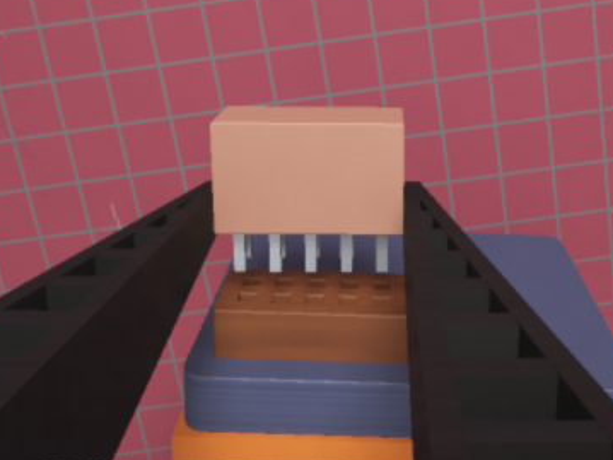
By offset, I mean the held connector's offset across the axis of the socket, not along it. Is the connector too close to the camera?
Yes.

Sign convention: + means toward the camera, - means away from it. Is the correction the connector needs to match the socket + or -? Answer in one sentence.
The correction is -.

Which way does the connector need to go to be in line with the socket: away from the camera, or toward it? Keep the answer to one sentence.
It needs to go away from the camera.

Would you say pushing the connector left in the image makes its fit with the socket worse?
Yes

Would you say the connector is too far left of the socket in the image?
Yes

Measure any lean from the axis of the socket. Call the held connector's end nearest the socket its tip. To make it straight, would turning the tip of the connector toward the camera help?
No

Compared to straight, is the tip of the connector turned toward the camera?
Yes

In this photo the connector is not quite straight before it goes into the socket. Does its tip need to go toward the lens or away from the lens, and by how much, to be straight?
Away from the lens, 2°

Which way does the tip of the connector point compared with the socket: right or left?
Right
